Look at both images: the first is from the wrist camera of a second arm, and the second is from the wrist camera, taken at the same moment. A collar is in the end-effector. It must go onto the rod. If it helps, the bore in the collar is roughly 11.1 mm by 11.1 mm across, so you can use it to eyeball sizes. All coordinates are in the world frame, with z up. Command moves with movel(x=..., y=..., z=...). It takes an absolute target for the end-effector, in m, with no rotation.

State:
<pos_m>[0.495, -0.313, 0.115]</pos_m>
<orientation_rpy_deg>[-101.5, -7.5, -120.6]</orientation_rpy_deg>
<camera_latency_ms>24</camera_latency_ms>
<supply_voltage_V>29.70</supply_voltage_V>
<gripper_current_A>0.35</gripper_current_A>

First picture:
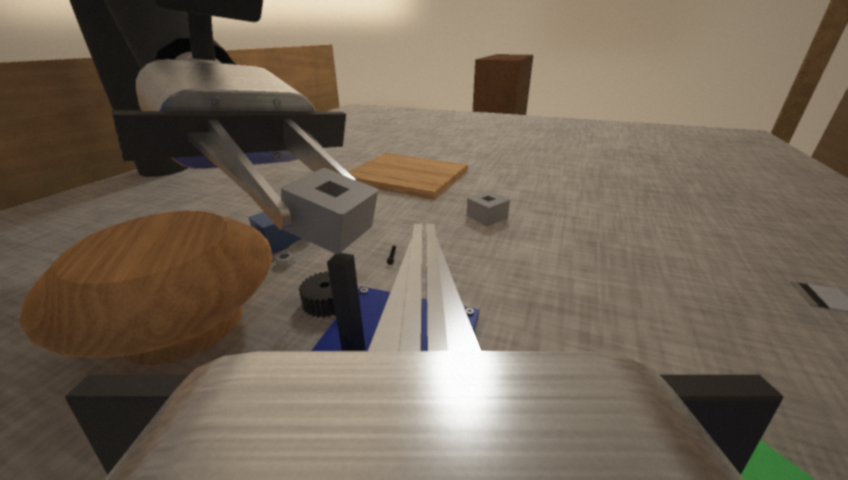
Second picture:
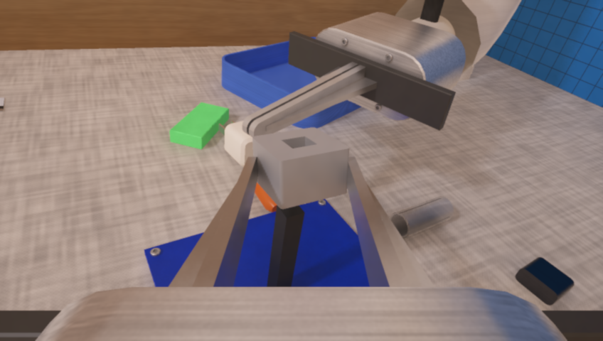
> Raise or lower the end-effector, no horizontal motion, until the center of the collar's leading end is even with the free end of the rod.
movel(x=0.495, y=-0.313, z=0.099)
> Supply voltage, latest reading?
29.70 V
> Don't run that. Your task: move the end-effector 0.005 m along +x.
movel(x=0.500, y=-0.313, z=0.115)
